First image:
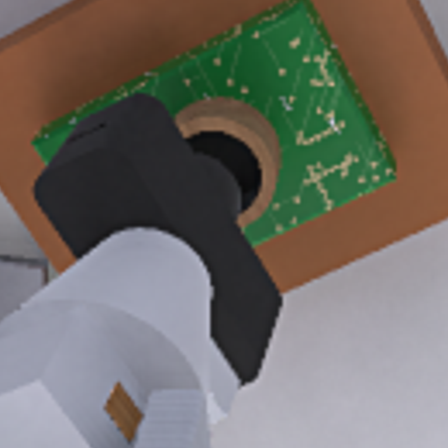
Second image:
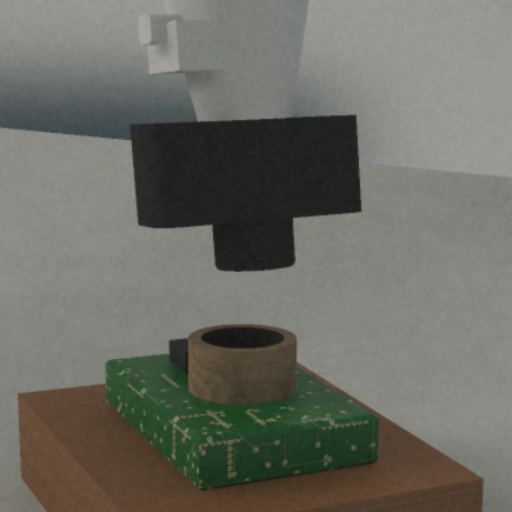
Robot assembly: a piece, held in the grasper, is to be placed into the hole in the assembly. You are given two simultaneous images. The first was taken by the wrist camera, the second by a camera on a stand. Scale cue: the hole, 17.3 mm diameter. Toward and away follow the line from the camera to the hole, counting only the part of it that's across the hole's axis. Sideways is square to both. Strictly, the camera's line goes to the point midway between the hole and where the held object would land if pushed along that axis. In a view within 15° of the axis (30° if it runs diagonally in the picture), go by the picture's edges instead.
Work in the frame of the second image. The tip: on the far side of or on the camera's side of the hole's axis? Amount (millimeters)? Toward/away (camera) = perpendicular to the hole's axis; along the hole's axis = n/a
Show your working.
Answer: The second image: tip at (255, 266), hole at (242, 337)
The first image: tip at (195, 194), hole at (215, 175)
Let g be the gap along the axis, d the offset away from the second image's camera, and s the offset to the right in the second image
s ≈ 2.6 mm
In the second image it looks 14.6 mm out along the axis: 0.97 g + 0.26 d = 14.6
In the first image it looks -2.1 mm across the axis (right is positive): -0.9 d - 0.44 s = -2.1
Solving: g = 14.8 mm, d = 1.1 mm
=> 1.1 mm to the far side

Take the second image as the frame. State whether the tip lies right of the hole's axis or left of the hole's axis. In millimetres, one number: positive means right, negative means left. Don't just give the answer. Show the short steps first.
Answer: Tip at (255, 266), hole at (242, 337)
Gap along the axis ≈ 14.9 mm
Pushed straight in, it lands at (255, 336)
Its miss has a component of 12.5 px right
Scale that way ≈ 4.85 px/mm
Offset = 12.5 / 4.85 = 2.6 mm
=> 2.6

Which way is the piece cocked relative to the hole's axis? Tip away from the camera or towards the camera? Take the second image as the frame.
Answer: towards

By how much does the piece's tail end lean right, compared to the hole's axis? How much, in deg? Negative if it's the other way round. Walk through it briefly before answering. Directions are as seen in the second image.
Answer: Tip at (255, 266)
50 mm back along its center line: (238, 18)
If it were straight, that would be at (257, 18)
The difference has a component of 18.5 px left
At about 5.1 px/mm, that's 18.5 / 5.1 = 3.6 mm
Its tail end leans asin(3.6 / 50) = 4° that way, so its tip points right
=> -4
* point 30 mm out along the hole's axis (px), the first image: (191, 243)
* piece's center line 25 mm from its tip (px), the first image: (159, 266)
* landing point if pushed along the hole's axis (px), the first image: (207, 162)

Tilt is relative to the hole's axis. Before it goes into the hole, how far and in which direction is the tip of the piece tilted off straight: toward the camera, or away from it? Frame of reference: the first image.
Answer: 6° toward the camera

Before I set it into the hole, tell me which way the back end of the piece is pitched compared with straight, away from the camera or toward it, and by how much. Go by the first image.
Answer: Away from the camera by 6°
